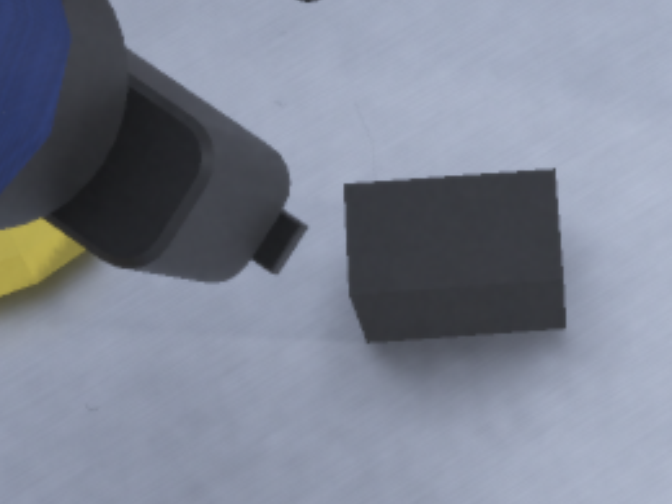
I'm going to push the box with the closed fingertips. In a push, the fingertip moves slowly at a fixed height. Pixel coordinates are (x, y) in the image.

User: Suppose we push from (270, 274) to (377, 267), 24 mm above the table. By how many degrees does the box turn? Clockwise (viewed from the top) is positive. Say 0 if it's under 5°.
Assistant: 0
